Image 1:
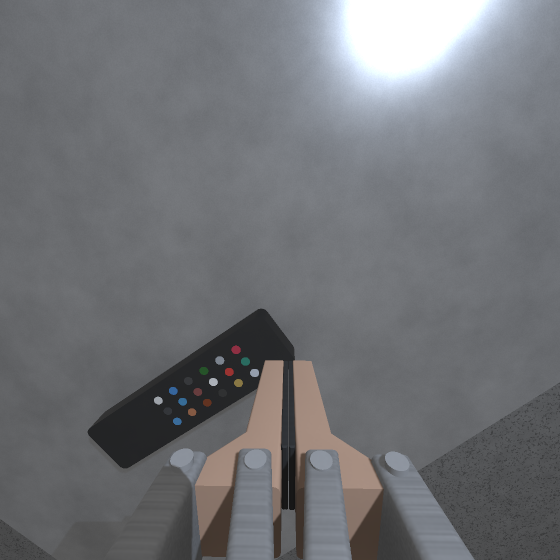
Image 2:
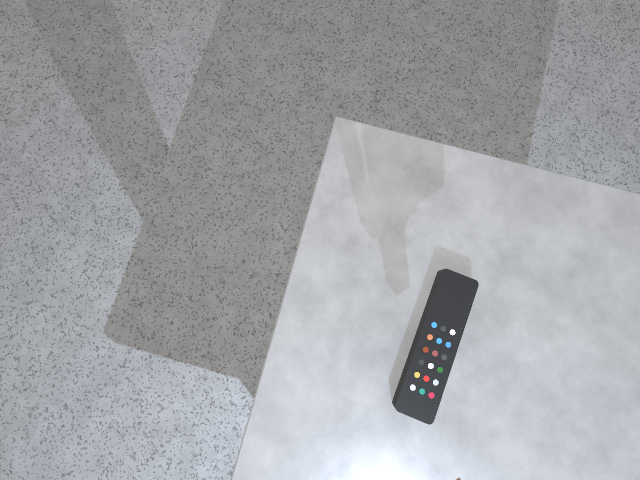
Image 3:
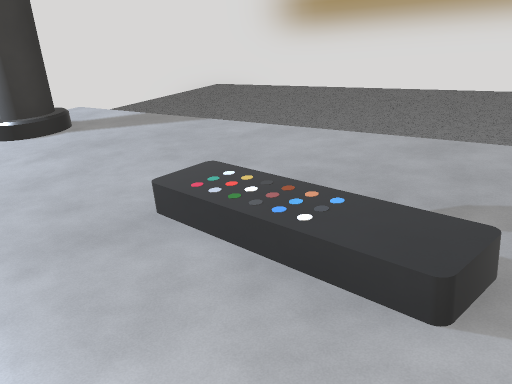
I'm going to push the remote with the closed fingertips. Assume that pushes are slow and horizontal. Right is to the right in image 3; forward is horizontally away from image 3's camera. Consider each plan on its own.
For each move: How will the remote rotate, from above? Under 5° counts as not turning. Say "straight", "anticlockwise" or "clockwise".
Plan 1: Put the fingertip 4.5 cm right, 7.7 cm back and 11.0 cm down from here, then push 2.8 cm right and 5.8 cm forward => clockwise
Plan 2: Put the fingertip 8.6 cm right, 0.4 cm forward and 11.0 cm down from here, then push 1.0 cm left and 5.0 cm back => anticlockwise
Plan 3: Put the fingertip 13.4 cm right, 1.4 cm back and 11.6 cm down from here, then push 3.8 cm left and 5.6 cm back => straight
